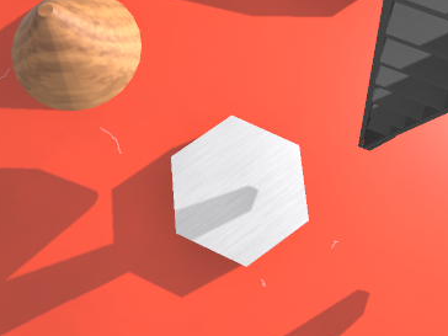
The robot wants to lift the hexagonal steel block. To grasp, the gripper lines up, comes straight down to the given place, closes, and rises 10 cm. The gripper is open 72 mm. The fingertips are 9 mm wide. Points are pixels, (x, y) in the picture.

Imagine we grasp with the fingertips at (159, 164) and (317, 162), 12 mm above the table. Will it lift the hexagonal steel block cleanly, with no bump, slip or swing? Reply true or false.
true
